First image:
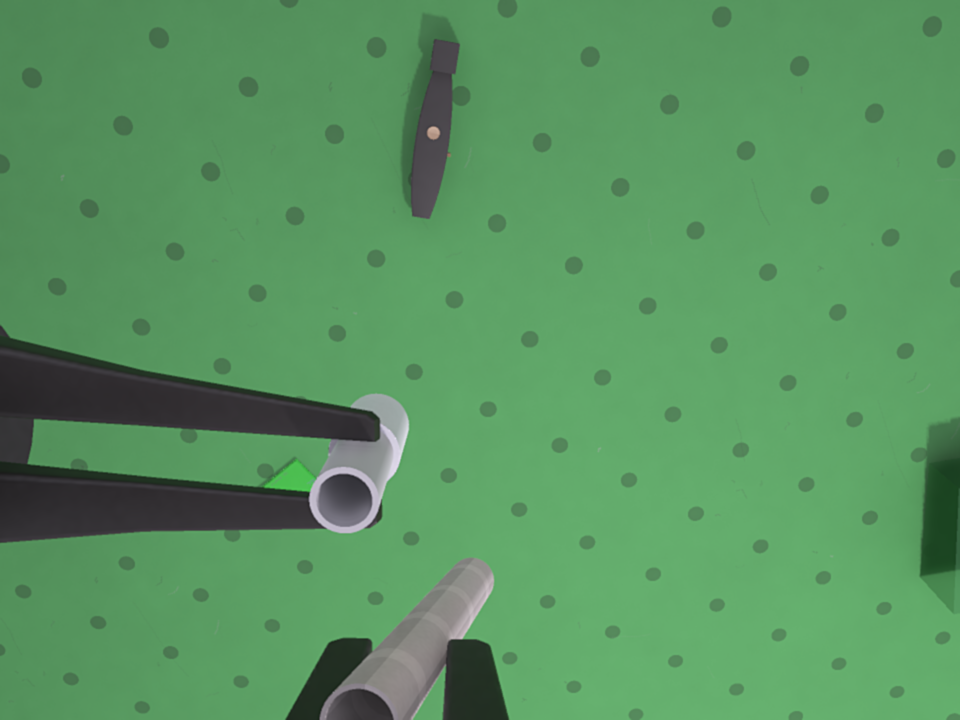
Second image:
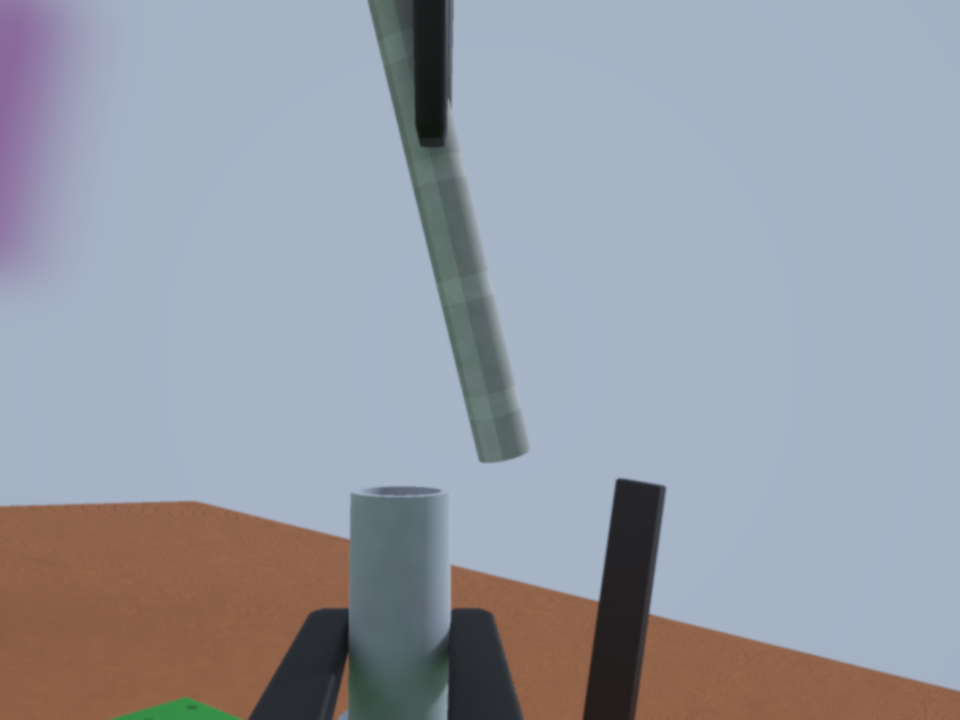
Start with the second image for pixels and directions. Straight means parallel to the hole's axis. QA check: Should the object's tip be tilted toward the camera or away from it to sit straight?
The tip should be tilted 8.7° toward the camera.
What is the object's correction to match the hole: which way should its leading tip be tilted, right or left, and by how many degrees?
Left, 13.9 degrees
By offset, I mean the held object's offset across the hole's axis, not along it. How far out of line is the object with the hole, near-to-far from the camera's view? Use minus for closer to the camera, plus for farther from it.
+25 mm
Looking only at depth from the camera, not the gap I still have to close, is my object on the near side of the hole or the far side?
It's on the far side.
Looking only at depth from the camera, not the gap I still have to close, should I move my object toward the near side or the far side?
Toward the near side.
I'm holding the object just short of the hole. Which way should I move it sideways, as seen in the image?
Left.
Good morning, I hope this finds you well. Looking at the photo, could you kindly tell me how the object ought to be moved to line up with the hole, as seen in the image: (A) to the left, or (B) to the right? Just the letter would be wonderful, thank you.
A
